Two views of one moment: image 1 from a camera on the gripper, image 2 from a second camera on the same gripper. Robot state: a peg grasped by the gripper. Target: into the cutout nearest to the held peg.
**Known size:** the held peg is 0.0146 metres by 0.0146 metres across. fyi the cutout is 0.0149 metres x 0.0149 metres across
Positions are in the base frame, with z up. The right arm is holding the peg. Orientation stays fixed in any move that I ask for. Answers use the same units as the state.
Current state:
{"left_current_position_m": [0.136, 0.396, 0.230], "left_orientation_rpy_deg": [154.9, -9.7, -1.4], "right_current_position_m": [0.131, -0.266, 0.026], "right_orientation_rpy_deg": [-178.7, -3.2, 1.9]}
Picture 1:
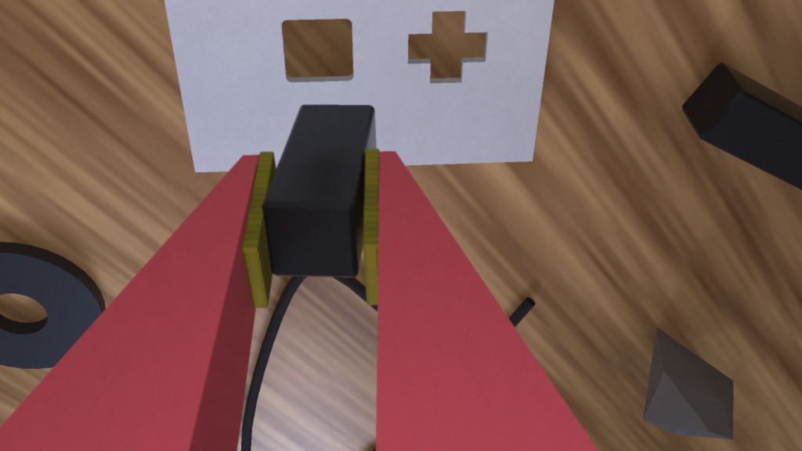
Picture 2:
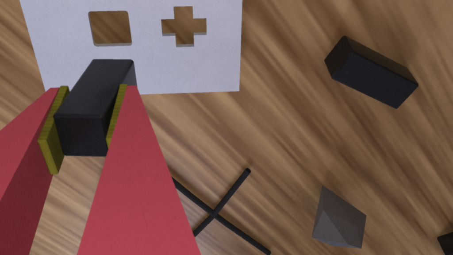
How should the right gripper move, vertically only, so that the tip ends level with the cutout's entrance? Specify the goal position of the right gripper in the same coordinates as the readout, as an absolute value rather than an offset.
[0.131, -0.266, 0.001]

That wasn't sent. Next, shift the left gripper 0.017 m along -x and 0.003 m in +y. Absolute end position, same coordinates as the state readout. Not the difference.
[0.119, 0.399, 0.230]
